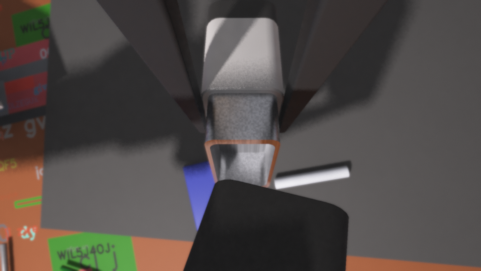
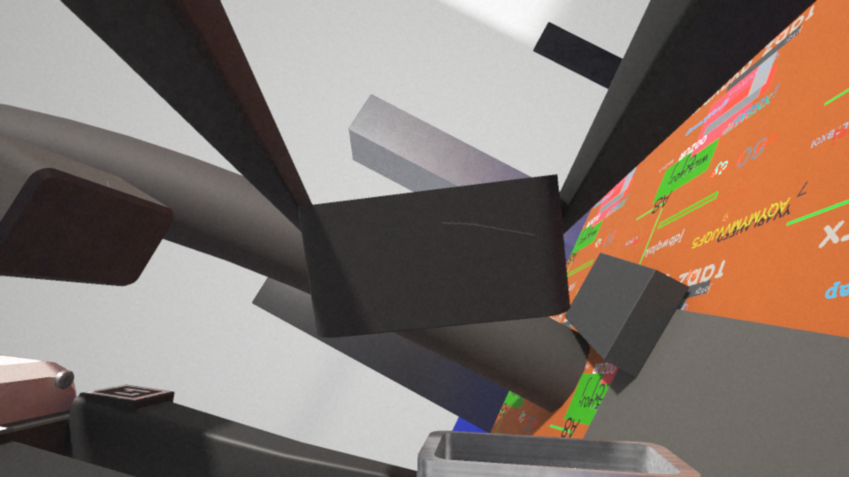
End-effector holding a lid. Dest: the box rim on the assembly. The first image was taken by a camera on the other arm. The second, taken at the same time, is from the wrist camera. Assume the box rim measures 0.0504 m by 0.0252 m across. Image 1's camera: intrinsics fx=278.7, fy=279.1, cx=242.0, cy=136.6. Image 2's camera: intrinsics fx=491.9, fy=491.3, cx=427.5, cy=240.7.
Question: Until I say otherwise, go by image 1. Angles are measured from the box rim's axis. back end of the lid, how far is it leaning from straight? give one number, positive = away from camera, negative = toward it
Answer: -8°
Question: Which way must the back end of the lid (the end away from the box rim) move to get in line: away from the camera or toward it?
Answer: Away from the camera
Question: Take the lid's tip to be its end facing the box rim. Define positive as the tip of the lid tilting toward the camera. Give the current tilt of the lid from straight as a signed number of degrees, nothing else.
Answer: -8
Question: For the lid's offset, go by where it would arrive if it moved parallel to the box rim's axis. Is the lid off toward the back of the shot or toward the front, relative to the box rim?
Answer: Toward the front
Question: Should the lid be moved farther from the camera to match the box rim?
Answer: Yes
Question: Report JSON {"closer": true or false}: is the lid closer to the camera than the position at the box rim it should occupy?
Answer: {"closer": true}
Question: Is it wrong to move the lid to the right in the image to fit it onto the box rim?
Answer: Yes
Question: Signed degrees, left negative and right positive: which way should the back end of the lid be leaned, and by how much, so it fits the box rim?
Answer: +15°
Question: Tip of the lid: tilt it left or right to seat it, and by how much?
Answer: Left by 15°
